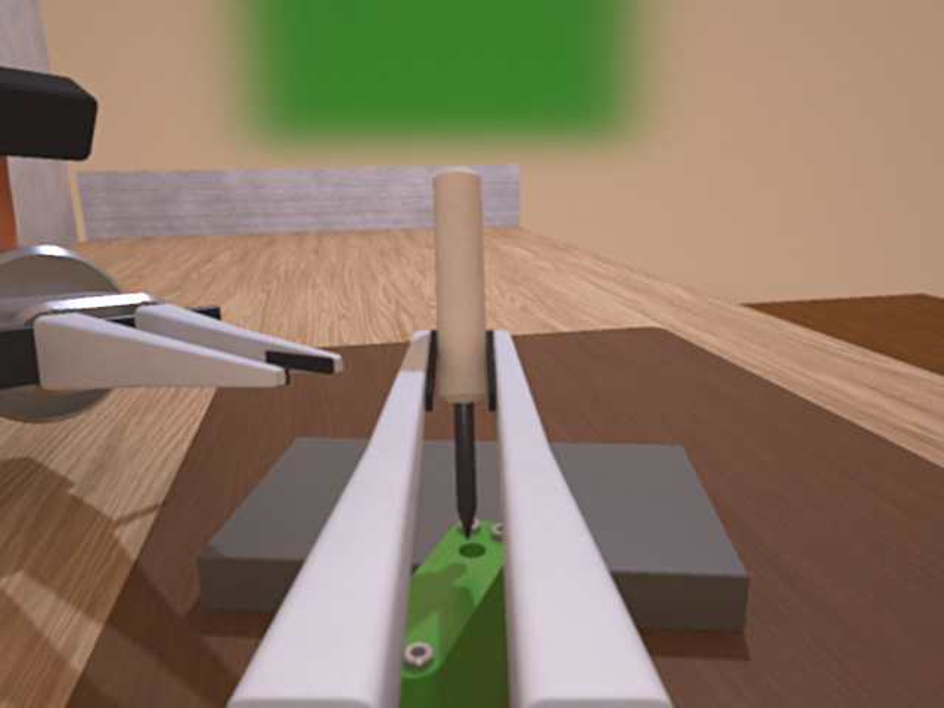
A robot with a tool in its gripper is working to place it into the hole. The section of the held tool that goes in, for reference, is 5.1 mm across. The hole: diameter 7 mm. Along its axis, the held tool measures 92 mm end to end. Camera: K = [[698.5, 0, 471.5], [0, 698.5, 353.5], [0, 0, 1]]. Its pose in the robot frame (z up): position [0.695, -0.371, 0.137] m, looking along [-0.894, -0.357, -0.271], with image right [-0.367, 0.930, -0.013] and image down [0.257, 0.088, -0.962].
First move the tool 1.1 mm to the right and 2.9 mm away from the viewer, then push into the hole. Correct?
Not yet. Swing the tool's top 20 deg toward the viewer, pivoting on its lower end. Then make that move, and guide it straight in.

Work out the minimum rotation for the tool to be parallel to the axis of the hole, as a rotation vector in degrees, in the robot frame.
[-8, 18, 0]

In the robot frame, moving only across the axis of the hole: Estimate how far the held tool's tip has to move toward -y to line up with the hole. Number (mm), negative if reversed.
+0.1

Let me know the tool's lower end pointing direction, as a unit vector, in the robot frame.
[0.31, 0.14, -0.94]

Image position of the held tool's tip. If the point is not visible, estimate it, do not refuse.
(467,539)

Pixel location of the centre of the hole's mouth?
(472,550)

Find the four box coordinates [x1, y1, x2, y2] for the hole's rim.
[458, 542, 486, 558]

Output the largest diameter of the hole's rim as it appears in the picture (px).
28 px

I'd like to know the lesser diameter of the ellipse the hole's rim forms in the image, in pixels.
15 px

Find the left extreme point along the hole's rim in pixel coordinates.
(458,550)

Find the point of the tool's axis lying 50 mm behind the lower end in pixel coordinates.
(461,336)

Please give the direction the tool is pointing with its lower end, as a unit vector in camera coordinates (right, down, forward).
[0.03, 1.00, -0.07]

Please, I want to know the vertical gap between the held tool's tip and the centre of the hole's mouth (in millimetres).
4.8 mm

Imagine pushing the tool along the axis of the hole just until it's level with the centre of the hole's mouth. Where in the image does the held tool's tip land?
(468,556)
